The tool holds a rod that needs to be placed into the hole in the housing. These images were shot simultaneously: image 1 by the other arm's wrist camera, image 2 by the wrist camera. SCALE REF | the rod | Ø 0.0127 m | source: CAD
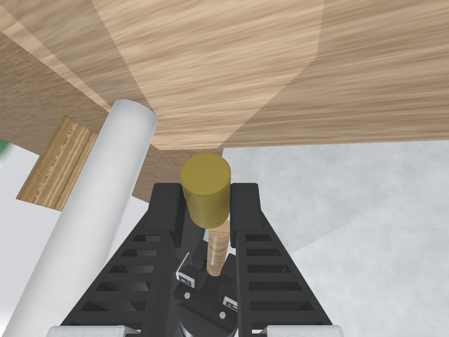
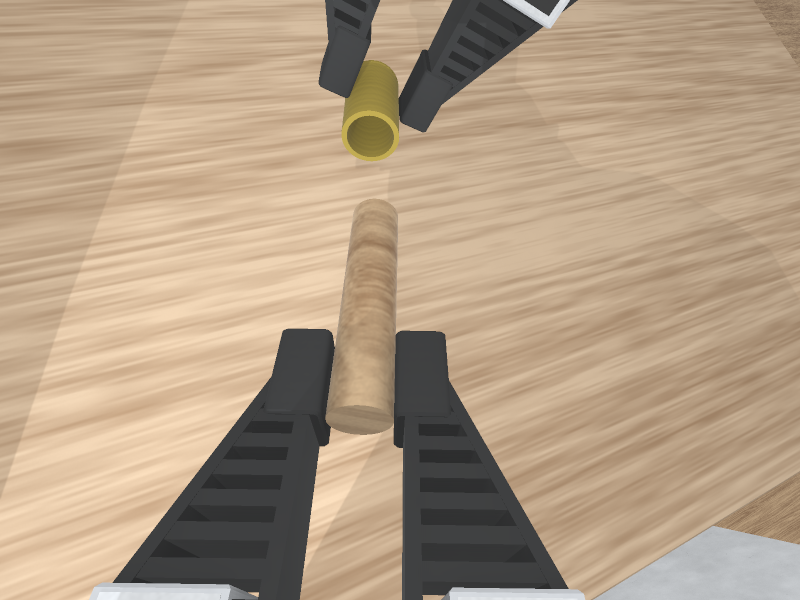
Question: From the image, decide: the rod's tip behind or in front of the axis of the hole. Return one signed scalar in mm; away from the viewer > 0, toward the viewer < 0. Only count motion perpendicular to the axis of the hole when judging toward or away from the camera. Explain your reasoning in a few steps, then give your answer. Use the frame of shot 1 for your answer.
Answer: Shot 1: tip at (220, 226), hole at (209, 209)
Shot 2: tip at (375, 217), hole at (370, 137)
Let g be the gap along the axis, d the offset away from shot 1's camera, and s the offset to the right in shot 1
s ≈ 4.5 mm
In shot 1 it looks 10.0 mm out along the axis: 0.45 g - 0.89 d + 0.04 s = 10.0
In shot 2 it looks 20.9 mm out along the axis: 0.58 g + 0.73 d + 0.36 s = 20.9
Solving: g = 28.8 mm, d = 3.5 mm
Answer: 3.5
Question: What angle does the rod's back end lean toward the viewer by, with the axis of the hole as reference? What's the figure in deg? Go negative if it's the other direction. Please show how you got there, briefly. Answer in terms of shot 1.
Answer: Tip at (220, 226)
50 mm back along its center line: (215, 261)
If it were straight, that would be at (221, 253)
The difference has a component of 7.7 px toward the viewer
At about 1.43 px/mm, that's 7.7 / 1.43 = 5.4 mm
Its back end leans asin(5.4 / 50) = 6° that way, so its tip points away from the viewer
Answer: 6
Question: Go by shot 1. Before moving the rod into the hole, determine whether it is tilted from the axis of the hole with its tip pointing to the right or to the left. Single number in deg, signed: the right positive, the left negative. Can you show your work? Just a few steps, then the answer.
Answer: Tip at (220, 226)
50 mm back along its center line: (215, 261)
If it were straight, that would be at (221, 253)
The difference has a component of 6.3 px to the left
At about 1.39 px/mm, that's 6.3 / 1.39 = 4.5 mm
Its back end leans asin(4.5 / 50) = 5° that way, so its tip points to the right
Answer: 5
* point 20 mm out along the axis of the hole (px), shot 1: (211, 227)
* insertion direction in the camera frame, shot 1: [0.00, -0.60, -0.80]
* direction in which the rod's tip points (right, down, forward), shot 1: [0.08, -0.69, -0.72]
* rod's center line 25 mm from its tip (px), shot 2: (370, 282)
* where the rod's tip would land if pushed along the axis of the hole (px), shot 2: (377, 152)
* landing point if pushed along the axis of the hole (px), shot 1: (219, 201)
